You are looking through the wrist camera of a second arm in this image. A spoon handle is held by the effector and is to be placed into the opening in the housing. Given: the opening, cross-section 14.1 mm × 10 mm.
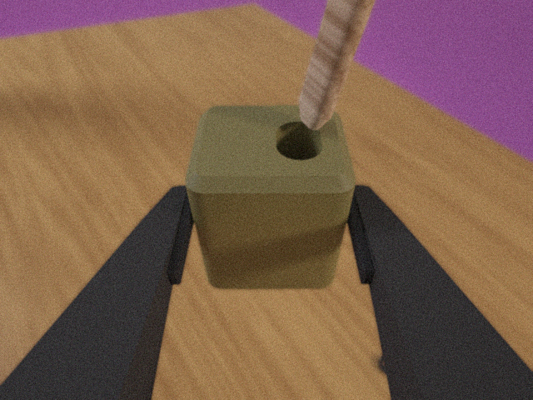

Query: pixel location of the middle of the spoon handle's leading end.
(310, 122)

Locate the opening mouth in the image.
(298, 139)

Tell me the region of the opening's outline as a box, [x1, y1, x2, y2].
[275, 121, 322, 160]

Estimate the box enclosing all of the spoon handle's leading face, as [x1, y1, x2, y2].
[300, 115, 319, 130]

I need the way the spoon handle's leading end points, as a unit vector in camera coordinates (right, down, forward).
[-0.19, 0.68, 0.71]

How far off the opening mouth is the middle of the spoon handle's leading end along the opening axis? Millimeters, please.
1.1 mm

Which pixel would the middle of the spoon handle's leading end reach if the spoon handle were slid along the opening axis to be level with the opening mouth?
(309, 127)

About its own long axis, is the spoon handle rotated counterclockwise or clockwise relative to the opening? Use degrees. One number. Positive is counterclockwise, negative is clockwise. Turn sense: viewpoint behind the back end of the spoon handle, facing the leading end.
31

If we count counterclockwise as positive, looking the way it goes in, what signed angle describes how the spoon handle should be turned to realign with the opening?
-31°

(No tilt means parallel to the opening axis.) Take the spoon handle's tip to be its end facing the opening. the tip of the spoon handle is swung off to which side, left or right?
left

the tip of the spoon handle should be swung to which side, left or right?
right

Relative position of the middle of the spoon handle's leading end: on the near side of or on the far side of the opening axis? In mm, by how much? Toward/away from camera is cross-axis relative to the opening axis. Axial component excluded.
far side, 5.1 mm

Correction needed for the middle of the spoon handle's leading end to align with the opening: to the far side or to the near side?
near side
